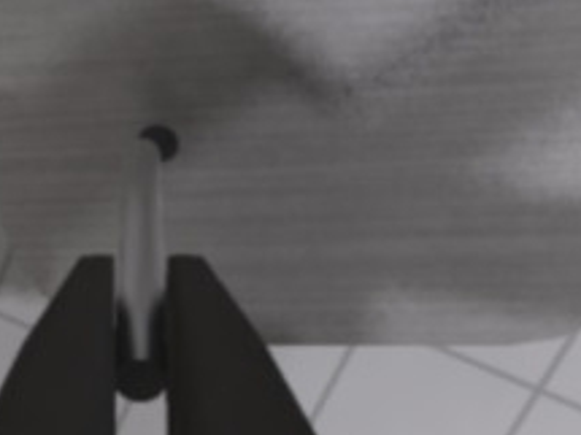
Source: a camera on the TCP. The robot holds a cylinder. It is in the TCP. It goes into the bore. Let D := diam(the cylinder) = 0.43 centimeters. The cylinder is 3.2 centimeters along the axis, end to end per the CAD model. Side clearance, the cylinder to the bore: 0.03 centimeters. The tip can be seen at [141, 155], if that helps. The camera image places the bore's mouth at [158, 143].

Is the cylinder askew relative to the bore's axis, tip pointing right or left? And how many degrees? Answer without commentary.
left, 8°
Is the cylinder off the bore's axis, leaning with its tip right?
no
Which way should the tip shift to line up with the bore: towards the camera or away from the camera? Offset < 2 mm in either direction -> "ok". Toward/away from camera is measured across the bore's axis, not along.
ok
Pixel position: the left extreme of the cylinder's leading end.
[122, 151]
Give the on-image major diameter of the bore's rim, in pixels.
42 px
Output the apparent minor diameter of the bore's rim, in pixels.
37 px
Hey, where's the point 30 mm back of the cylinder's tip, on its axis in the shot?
[140, 360]
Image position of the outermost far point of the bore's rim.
[153, 161]
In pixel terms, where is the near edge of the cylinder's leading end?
[145, 138]
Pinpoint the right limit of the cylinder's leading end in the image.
[159, 158]
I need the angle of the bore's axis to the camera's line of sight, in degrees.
31°
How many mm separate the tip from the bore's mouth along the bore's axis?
4.0 mm
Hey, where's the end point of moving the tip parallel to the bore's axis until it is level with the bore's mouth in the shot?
[146, 136]
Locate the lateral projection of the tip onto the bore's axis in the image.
[154, 162]
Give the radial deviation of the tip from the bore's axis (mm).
1.7 mm
